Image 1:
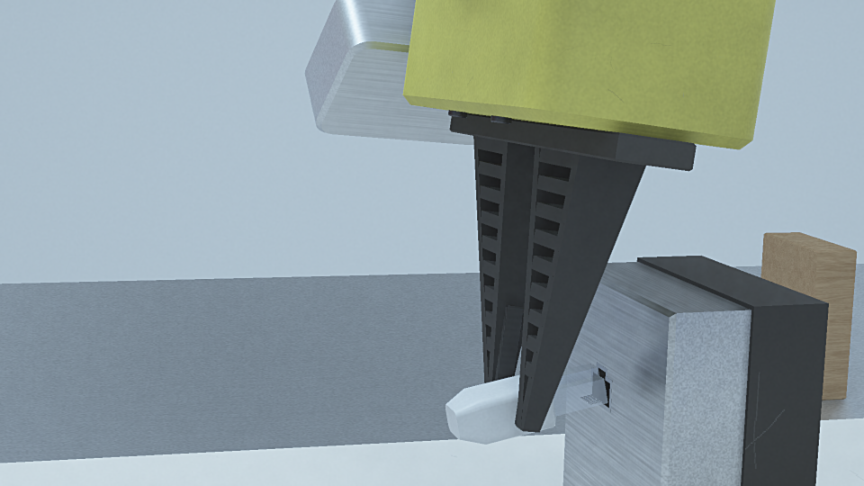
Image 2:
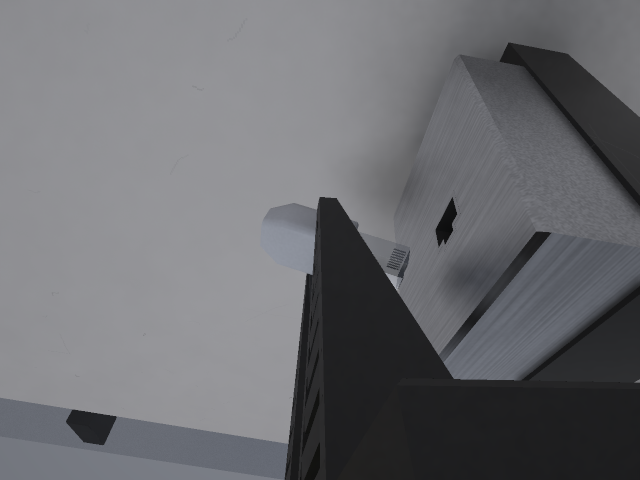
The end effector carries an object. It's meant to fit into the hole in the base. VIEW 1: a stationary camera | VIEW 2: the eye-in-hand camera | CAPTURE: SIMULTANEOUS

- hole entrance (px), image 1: x=601, y=389
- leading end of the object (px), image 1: x=597, y=385
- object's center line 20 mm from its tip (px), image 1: x=525, y=403
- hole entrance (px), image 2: x=445, y=222
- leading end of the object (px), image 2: x=402, y=270
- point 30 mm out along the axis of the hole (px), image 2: x=330, y=202
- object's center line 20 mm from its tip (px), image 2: x=332, y=248
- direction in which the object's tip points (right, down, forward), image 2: [0.95, 0.29, -0.09]
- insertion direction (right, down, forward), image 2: [0.99, 0.16, 0.04]
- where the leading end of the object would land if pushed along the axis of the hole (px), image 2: x=428, y=274
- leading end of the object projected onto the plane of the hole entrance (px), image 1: x=623, y=383

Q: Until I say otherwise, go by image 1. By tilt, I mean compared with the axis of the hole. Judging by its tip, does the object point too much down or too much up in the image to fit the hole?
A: up

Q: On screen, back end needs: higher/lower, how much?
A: Higher, 10°

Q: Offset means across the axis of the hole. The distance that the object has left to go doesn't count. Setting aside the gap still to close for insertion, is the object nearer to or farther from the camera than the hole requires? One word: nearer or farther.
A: nearer

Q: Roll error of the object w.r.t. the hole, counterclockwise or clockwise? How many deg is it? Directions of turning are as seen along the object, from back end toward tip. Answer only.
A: 2° counterclockwise

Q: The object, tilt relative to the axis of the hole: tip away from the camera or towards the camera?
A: towards

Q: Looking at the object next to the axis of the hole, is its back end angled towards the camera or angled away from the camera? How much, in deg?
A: 3° away

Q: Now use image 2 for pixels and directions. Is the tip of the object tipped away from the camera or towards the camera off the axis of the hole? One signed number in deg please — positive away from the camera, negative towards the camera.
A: -8

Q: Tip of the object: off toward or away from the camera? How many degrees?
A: Toward, 8°
